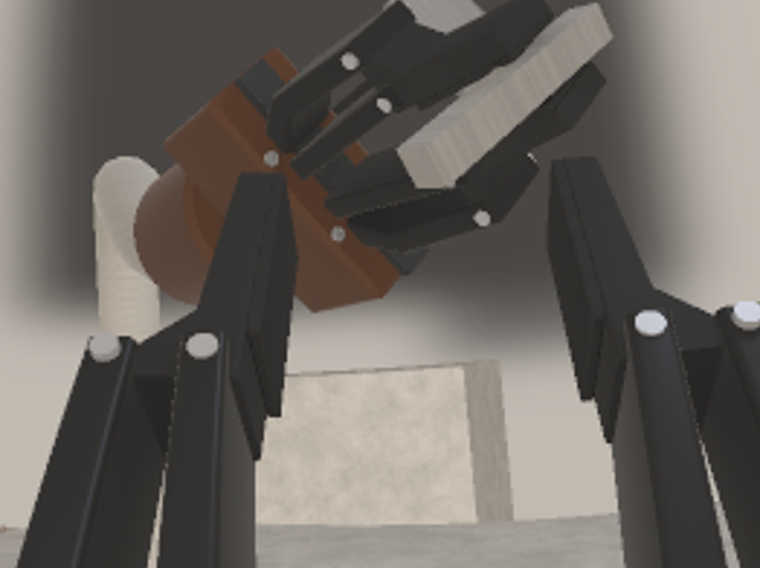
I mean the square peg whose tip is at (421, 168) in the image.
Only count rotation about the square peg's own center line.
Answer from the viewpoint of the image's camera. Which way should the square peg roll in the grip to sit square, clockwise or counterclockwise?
Counterclockwise
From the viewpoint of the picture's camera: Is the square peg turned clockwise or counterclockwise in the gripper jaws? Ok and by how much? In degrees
Clockwise, 11°
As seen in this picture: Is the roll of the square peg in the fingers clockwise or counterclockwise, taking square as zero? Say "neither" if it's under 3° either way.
Clockwise
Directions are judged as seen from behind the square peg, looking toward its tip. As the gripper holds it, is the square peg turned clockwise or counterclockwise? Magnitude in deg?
Counterclockwise, 11°
